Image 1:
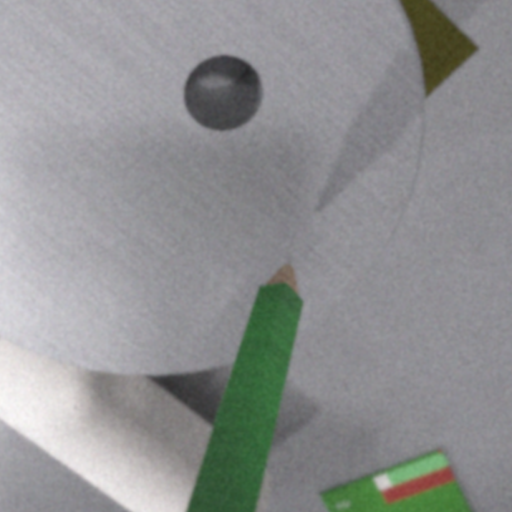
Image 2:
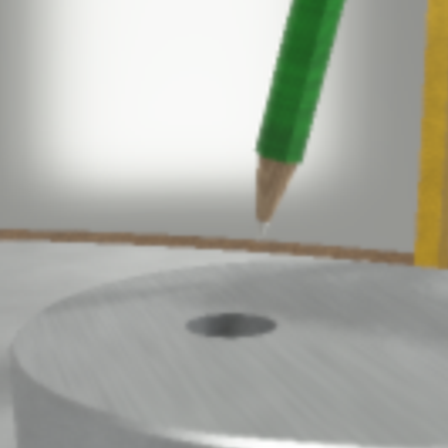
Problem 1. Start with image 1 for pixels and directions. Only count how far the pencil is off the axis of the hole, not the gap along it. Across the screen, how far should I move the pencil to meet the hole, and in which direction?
4.6 mm to the left
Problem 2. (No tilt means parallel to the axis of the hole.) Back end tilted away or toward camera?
toward
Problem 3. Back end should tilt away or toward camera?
away
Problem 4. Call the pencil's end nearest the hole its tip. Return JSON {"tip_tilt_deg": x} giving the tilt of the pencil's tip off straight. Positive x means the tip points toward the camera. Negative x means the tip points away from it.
{"tip_tilt_deg": -5}
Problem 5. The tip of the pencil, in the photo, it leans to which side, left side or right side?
right
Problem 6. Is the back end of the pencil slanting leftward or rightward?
It slants leftward.
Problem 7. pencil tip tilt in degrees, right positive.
14
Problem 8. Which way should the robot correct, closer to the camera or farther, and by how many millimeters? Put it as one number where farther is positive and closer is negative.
-32.2 mm
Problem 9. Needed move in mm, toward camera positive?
32.2 mm
